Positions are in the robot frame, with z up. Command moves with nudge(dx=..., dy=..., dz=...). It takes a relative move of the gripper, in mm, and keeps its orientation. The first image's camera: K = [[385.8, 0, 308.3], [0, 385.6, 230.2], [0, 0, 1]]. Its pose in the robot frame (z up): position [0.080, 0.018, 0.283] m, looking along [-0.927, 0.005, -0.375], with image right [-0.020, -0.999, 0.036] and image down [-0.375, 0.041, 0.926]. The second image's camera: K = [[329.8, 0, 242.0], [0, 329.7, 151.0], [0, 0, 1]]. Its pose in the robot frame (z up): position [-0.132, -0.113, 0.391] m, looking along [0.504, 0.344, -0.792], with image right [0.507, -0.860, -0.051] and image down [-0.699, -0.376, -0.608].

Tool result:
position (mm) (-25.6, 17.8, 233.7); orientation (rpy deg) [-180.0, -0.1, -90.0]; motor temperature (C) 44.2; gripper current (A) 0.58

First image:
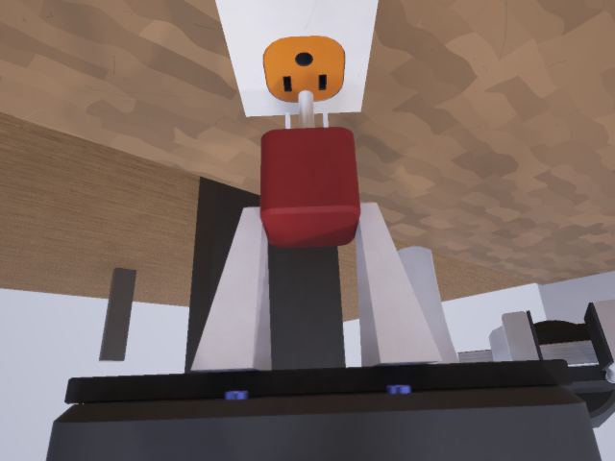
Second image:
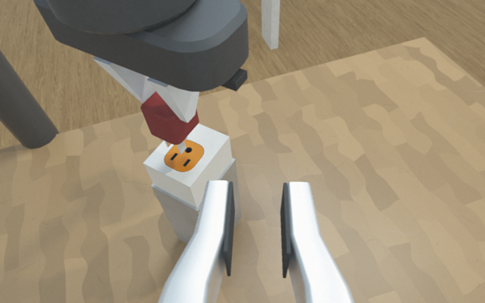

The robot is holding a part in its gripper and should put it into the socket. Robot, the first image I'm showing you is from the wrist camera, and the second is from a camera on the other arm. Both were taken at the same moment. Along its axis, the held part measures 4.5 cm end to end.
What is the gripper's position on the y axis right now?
17.8 mm
